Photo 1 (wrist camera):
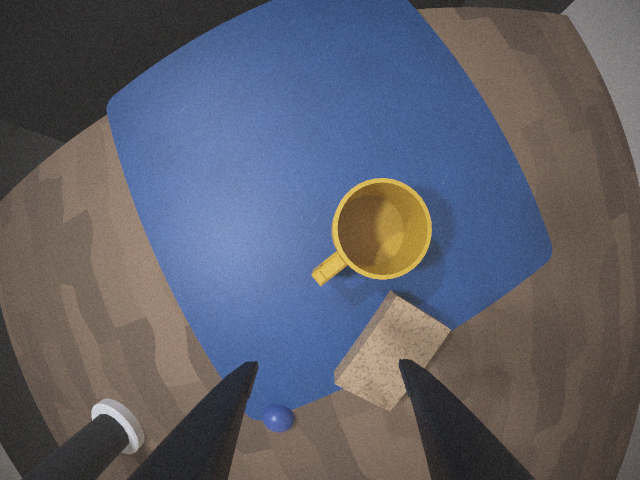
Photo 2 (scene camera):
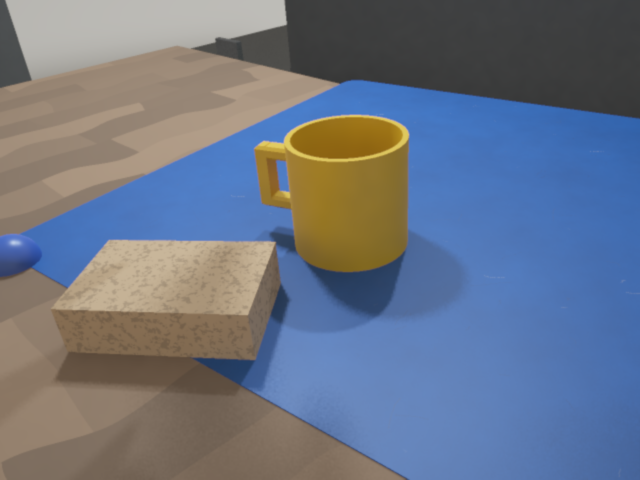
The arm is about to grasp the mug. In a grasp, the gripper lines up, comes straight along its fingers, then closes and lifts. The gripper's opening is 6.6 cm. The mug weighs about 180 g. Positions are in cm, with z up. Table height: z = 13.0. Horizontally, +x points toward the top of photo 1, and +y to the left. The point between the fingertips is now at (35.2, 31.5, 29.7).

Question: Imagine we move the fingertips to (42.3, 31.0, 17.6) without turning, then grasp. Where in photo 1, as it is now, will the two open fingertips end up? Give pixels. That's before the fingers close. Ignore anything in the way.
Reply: (295, 224) and (372, 222)

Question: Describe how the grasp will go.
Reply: It's held firmly, and lifts cleanly.

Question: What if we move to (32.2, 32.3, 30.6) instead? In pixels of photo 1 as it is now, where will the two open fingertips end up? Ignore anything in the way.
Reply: (242, 424) and (379, 426)

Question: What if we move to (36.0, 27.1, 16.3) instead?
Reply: (339, 294) and (410, 292)

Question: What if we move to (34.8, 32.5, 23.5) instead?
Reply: (265, 330) and (363, 330)

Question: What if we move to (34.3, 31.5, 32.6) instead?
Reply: (244, 413) and (412, 411)

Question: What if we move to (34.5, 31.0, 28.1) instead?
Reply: (274, 364) and (399, 361)

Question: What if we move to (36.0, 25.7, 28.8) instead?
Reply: (380, 344) and (496, 332)

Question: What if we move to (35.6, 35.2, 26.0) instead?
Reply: (213, 329) and (321, 332)

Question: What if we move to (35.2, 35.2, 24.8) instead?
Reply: (220, 329) and (321, 331)
